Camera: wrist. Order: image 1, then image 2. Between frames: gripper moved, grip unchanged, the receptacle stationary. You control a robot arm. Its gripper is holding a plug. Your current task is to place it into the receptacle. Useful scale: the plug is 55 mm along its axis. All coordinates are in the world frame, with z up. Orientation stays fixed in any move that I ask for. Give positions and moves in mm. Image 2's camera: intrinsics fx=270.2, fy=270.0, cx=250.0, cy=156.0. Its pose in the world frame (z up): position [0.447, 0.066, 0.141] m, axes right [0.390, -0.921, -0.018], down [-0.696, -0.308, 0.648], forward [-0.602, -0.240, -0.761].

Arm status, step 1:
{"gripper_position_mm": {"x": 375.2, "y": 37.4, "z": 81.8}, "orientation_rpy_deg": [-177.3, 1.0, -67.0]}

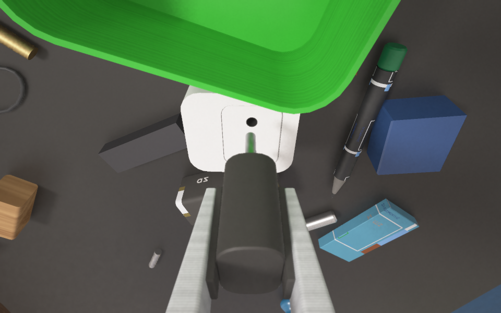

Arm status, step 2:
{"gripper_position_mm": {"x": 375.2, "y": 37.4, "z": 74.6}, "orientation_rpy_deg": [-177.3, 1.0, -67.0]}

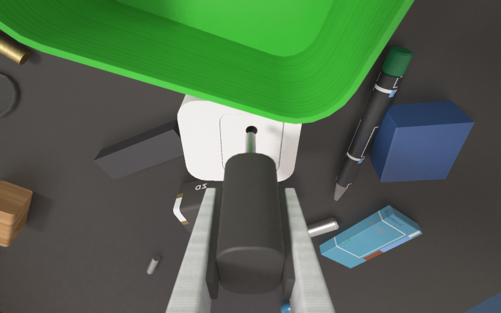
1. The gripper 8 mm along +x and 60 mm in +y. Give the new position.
{"x": 383.2, "y": 97.4, "z": 74.6}

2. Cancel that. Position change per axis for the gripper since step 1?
{"x": 0.0, "y": 0.0, "z": -7.2}

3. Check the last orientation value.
[-177.3, 1.0, -67.0]

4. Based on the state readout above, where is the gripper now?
{"x": 375.2, "y": 37.4, "z": 74.6}
